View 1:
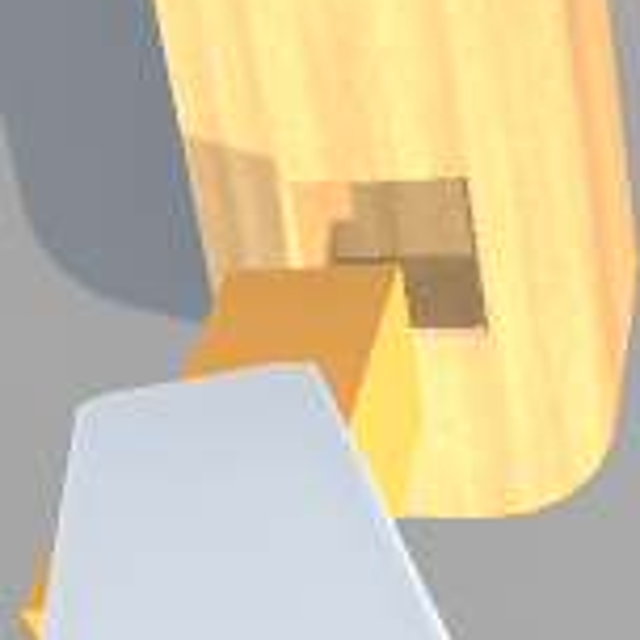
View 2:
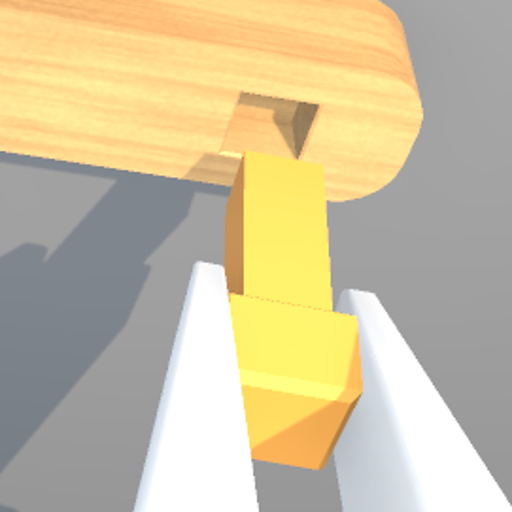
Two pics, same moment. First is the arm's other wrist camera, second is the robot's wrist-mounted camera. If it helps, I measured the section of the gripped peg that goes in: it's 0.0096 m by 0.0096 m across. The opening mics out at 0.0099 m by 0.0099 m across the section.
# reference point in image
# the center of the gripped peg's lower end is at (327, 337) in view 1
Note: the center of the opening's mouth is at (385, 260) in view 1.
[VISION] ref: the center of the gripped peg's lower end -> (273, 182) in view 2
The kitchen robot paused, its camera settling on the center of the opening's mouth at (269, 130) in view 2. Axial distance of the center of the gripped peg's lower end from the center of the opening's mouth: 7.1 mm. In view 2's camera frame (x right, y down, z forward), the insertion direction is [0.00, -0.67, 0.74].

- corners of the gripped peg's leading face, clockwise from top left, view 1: (242, 275), (391, 268), (412, 400), (266, 404)
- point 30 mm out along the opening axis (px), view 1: (286, 591)
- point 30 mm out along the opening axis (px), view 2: (288, 317)
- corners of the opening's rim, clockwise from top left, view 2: (241, 94), (319, 107), (297, 164), (221, 152)
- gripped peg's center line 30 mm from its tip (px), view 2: (277, 379)
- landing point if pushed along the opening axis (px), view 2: (269, 143)
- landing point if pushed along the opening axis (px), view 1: (349, 269)
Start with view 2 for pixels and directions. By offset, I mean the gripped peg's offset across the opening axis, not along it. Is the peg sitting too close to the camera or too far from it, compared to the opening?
Too far
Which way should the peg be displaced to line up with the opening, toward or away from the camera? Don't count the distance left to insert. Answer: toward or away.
toward
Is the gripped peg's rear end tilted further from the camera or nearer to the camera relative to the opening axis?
nearer
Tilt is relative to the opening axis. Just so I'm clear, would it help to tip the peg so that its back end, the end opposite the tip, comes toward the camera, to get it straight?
No
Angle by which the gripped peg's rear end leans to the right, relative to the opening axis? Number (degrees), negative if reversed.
-3
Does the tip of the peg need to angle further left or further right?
Further left
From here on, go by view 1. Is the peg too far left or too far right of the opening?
left
